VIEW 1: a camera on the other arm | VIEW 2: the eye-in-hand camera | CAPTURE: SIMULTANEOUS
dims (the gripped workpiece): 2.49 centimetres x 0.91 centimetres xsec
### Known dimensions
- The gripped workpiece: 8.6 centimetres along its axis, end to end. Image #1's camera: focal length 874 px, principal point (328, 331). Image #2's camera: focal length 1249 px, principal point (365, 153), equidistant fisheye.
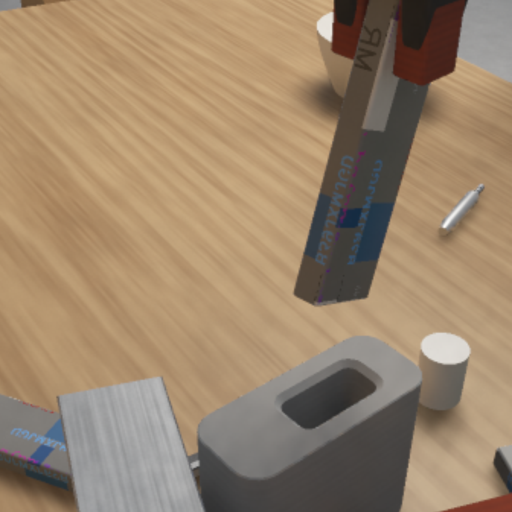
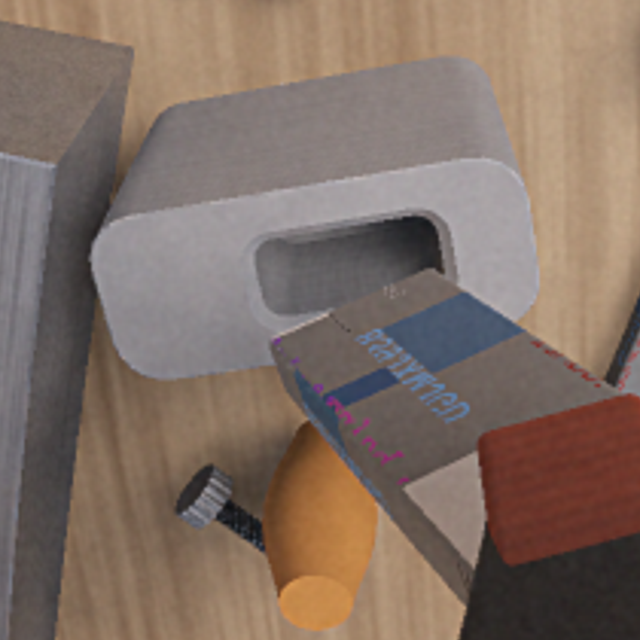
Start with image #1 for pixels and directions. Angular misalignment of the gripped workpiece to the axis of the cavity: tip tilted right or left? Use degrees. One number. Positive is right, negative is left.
-11

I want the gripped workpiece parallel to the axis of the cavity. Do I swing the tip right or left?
Right
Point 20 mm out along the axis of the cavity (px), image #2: (347, 331)
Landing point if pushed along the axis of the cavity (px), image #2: (361, 239)
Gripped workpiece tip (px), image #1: (331, 296)
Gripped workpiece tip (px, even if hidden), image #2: (361, 330)
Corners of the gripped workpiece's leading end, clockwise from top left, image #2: (269, 339), (431, 269), (447, 321), (289, 392)
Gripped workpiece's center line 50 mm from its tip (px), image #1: (380, 119)
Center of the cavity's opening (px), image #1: (329, 392)

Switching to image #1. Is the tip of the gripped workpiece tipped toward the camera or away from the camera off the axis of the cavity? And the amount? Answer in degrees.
Toward, 19 deg

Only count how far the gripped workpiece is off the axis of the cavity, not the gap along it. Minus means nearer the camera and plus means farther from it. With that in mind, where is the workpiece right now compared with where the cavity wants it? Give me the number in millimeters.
+5.8 mm
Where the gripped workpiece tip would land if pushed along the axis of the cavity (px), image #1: (325, 378)
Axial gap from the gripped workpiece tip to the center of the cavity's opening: 30.5 mm
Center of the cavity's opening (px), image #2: (349, 272)
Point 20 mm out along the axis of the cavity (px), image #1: (333, 339)
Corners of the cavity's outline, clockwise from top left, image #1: (276, 401), (349, 359), (382, 383), (307, 427)

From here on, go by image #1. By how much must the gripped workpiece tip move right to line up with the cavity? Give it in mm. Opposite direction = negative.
1.7

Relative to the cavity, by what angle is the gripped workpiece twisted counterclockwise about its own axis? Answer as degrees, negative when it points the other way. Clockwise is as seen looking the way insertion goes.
6

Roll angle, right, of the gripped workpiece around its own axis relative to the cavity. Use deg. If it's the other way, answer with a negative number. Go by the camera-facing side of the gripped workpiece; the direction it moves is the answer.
6
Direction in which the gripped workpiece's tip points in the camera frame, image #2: [-0.34, -0.17, 0.93]

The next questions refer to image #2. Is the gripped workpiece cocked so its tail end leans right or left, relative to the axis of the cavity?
Right

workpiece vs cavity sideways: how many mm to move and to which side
1.8 mm, left

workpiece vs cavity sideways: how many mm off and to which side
1.8 mm, right
